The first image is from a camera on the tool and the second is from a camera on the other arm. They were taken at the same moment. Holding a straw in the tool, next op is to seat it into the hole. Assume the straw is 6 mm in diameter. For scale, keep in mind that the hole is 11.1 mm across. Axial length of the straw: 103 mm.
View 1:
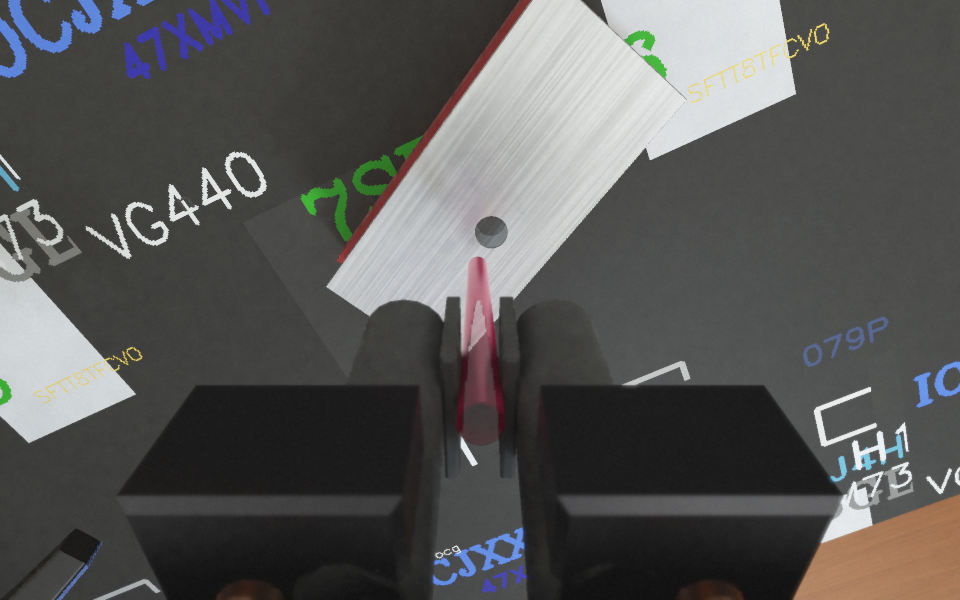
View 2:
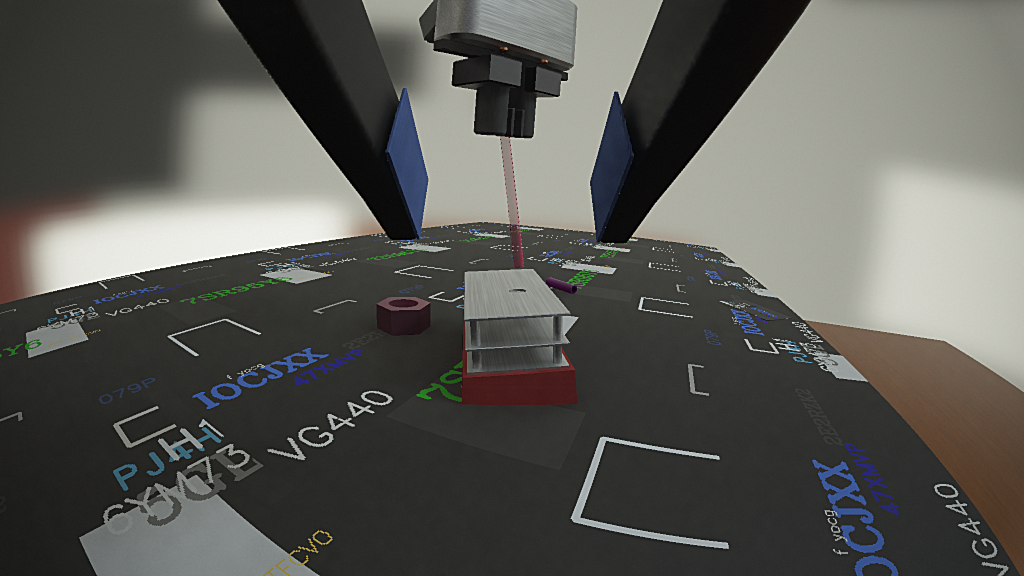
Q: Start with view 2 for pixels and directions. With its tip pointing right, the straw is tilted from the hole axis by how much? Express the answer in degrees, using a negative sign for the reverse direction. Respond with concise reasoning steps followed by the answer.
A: Tip at (519, 267)
50 mm back along its center line: (510, 184)
If it were straight, that would be at (517, 183)
The difference has a component of 7.0 px left
At about 1.69 px/mm, that's 7.0 / 1.69 = 4.1 mm
Its rear end leans asin(4.1 / 50) = 5° that way, so its tip points right
=> 5

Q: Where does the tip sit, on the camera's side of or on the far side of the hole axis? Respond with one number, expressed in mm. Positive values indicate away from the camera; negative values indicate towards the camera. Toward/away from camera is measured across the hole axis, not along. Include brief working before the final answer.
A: View 2: tip at (519, 267), hole at (517, 290)
View 1: tip at (477, 266), hole at (491, 232)
Let g be the gap along the axis, d the offset away from view 2's camera, and s the offset to the right in view 2
s ≈ 1.3 mm
In view 2 it looks 14.2 mm out along the axis: 0.97 g + 0.25 d = 14.2
In view 1 it looks -5.0 mm across the axis (right is positive): 0.76 d + 0.65 s = -5.0
Solving: g = 16.6 mm, d = -7.7 mm
=> -7.7

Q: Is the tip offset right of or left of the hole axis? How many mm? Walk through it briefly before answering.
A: Tip at (519, 267), hole at (517, 290)
Gap along the axis ≈ 16.7 mm
Pushed straight in, it lands at (519, 294)
Its miss has a component of 2.1 px right
Scale that way ≈ 1.61 px/mm
Offset = 2.1 / 1.61 = 1.3 mm
=> Right, 1.3 mm

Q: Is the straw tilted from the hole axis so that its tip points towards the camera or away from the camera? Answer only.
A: Towards
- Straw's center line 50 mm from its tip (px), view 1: (478, 309)
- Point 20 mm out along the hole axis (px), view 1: (492, 249)
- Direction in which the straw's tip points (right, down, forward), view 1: [-0.01, -0.25, 0.97]
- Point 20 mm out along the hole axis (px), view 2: (516, 259)
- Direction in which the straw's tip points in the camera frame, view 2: [0.11, 0.99, 0.13]
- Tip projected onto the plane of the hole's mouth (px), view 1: (477, 250)
